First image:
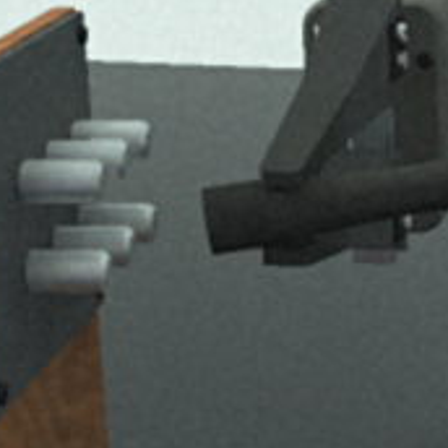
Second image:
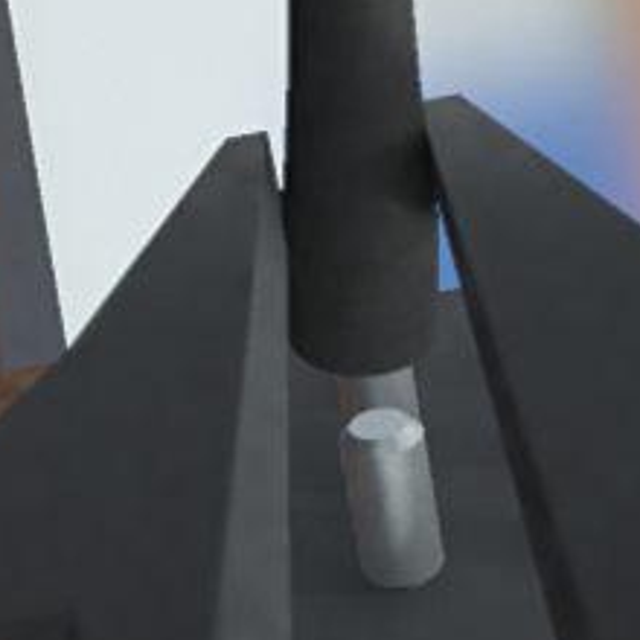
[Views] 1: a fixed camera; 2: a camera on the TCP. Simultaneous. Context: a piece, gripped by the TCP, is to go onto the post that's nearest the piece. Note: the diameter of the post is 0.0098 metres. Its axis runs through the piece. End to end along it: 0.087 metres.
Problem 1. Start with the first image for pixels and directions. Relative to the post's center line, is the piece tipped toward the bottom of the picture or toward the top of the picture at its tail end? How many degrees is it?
9° up
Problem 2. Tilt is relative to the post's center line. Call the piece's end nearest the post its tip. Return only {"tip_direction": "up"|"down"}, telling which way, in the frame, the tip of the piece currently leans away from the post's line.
{"tip_direction": "down"}
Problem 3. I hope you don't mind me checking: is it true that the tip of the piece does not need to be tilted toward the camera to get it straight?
Yes
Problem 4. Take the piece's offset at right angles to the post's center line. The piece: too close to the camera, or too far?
Too far
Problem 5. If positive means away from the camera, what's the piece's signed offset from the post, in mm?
+2 mm
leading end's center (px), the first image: [207, 221]
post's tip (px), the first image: [155, 223]
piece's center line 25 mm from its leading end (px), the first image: [308, 206]
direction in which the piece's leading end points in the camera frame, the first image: [-0.97, 0.16, 0.18]
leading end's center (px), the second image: [362, 330]
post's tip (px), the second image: [378, 423]
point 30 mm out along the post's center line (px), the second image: [336, 181]
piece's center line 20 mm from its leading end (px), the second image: [356, 176]
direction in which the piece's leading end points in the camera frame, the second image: [0.05, 0.86, 0.51]
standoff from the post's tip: 13 mm
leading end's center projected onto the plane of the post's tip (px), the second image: [380, 431]
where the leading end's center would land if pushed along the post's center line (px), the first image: [156, 221]
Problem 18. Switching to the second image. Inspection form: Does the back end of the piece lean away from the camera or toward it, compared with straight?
The back end leans 11° toward the camera.
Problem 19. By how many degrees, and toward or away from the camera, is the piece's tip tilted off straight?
11 degrees, away from the camera.
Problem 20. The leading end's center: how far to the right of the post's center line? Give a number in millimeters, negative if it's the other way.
0
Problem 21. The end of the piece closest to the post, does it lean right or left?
It leans left.
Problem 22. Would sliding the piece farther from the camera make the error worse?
No
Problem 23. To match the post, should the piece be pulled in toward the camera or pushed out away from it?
Pushed out
